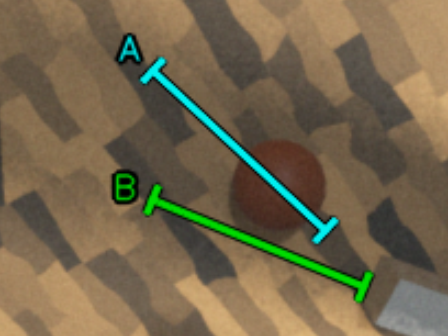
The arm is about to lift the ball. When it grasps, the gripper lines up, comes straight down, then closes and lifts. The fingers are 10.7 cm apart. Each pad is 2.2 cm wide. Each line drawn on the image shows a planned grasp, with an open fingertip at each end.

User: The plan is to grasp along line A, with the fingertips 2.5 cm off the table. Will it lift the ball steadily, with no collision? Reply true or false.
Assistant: true
